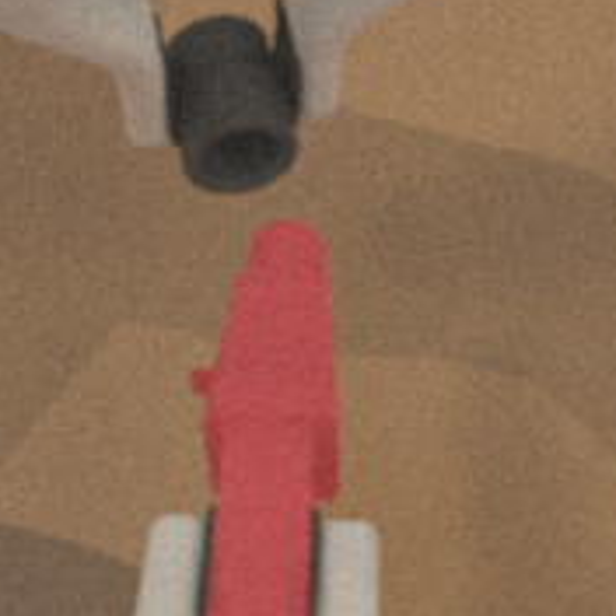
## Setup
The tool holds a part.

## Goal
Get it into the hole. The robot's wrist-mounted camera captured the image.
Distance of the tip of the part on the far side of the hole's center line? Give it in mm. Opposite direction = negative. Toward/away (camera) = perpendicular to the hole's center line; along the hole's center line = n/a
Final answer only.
-0.8
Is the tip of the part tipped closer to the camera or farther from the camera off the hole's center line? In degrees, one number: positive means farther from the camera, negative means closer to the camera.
15
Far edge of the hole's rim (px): [248, 183]
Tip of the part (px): [288, 247]
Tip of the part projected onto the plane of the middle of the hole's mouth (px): [262, 151]
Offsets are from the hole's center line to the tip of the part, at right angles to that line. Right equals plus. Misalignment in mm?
3.4 mm
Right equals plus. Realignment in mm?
-3.4 mm
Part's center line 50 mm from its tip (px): [265, 567]
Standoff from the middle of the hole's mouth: 17.8 mm
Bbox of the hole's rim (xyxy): [201, 133, 281, 185]
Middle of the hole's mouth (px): [241, 159]
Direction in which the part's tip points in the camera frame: [0.01, -0.79, 0.61]
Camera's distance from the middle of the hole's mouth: 15.3 cm
